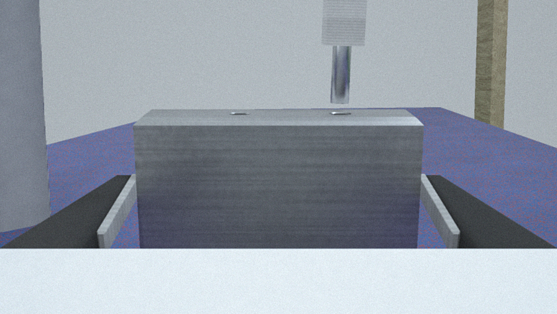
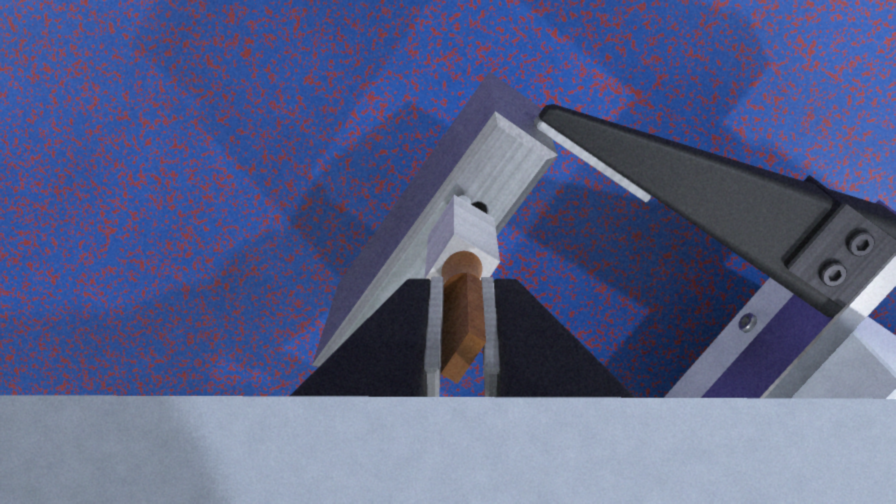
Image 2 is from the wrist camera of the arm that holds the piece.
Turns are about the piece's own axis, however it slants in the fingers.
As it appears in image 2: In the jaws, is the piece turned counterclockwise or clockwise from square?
clockwise
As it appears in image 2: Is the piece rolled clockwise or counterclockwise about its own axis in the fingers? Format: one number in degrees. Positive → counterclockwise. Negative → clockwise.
-32
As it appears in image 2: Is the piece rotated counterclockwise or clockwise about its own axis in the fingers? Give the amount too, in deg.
clockwise, 32 degrees
